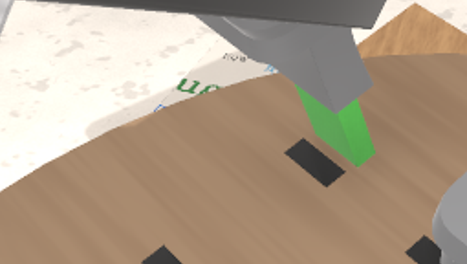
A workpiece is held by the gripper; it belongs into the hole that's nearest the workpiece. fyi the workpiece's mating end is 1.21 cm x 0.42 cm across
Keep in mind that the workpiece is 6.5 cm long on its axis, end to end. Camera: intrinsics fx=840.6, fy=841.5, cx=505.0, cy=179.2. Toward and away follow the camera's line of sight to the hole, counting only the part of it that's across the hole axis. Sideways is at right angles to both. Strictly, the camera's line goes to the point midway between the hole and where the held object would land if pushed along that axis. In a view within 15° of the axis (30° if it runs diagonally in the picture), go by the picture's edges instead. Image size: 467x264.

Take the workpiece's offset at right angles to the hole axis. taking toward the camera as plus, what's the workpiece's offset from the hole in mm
-1.0 mm
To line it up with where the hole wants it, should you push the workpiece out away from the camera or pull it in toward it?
Pull in
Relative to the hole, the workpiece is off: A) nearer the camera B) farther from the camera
B
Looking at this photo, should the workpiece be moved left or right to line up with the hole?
It should be moved left.
